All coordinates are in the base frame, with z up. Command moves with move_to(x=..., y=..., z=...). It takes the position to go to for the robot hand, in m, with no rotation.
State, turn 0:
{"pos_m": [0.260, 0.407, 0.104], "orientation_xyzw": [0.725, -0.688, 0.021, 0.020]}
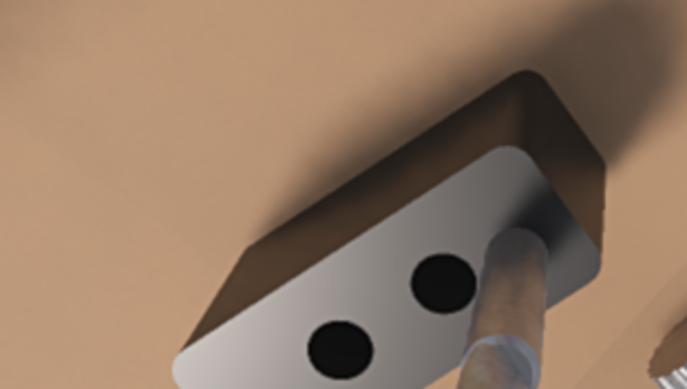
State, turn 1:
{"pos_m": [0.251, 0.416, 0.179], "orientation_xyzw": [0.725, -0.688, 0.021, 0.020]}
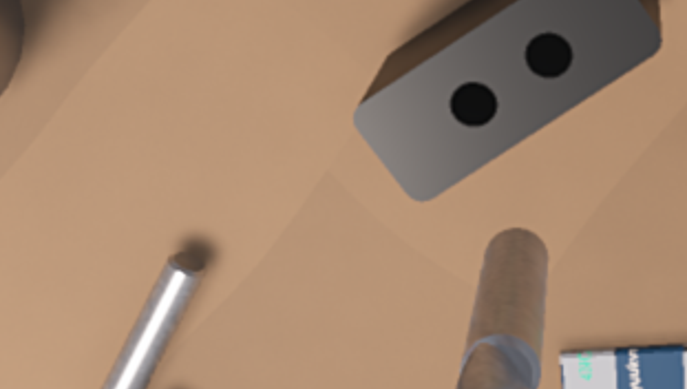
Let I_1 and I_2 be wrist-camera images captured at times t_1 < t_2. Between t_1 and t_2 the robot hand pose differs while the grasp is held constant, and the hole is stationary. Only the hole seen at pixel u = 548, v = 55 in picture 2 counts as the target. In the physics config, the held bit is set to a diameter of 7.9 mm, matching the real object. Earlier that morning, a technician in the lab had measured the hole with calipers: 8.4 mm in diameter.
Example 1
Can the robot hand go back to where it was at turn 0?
move_to(x=0.260, y=0.407, z=0.104)
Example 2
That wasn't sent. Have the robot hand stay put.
move_to(x=0.251, y=0.416, z=0.179)
